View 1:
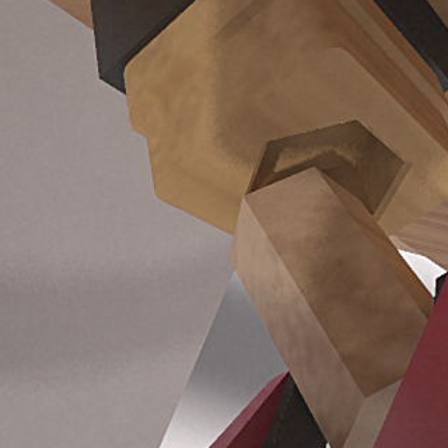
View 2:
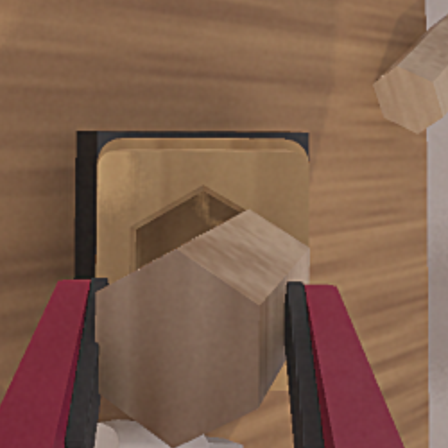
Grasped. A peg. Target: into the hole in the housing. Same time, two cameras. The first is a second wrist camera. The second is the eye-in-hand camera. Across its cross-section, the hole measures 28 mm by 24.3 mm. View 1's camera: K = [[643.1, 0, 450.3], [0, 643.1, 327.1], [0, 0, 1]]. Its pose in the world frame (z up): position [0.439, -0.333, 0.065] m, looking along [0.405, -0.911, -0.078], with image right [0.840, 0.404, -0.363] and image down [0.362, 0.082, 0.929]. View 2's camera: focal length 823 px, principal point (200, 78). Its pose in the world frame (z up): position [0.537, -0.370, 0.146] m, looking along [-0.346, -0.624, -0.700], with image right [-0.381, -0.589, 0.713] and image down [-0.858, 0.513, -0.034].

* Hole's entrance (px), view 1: (328, 186)
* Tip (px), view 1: (296, 228)
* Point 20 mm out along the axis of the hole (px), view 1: (357, 280)
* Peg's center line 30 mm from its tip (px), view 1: (375, 350)
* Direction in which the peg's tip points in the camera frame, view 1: [-0.51, -0.68, 0.52]
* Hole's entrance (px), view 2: (202, 270)
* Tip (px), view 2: (248, 279)
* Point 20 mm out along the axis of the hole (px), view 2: (203, 292)
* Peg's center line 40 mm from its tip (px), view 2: (181, 342)
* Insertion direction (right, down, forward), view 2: [0.00, 0.06, 1.00]
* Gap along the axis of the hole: 4 mm
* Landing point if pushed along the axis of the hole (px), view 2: (246, 275)
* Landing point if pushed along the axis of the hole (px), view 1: (290, 208)

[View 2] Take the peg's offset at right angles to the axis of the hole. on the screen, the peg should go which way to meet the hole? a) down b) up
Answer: b

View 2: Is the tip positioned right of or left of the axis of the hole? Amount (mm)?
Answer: Right, 8 mm

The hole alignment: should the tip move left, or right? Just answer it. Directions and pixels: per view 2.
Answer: Left

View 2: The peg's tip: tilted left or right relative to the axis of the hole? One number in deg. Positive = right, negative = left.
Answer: 16

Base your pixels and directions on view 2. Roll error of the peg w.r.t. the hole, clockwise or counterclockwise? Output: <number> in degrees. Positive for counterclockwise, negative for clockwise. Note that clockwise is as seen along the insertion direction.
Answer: -1

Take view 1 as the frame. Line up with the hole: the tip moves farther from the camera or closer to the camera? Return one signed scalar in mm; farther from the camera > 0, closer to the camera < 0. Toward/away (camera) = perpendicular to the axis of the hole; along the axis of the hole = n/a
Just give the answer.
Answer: -3

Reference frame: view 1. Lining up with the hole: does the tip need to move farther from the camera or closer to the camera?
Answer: Closer
